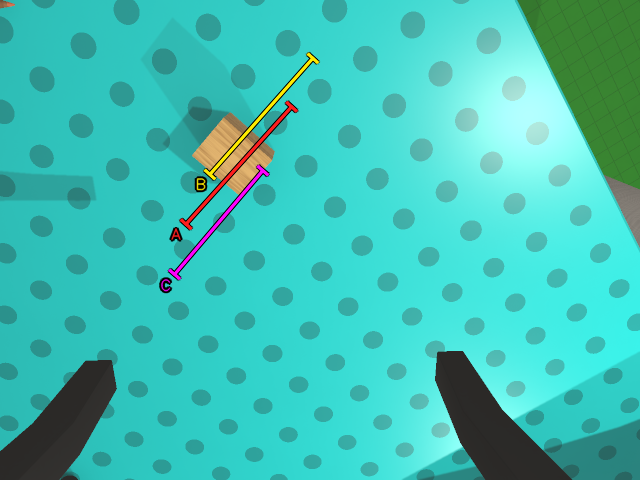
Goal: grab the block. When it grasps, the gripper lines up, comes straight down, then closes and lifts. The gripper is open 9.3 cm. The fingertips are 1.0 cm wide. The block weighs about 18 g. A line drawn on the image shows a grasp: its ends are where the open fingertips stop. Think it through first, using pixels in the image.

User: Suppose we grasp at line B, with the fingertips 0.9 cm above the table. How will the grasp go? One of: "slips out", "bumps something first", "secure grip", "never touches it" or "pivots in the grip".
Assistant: Open fingertips: [209, 174] and [312, 58]
Way in: clear.
The fingers overlap it by 1.9 cm from their tips.
Width at the pads: 2.8 cm
Once gripped, the pads press on it head-on.
Weight: about 18 g
Center of mass: [235, 153], 0.3 cm horizontally from the middle of where it's gripped
The pads can hold that.
Answer: secure grip
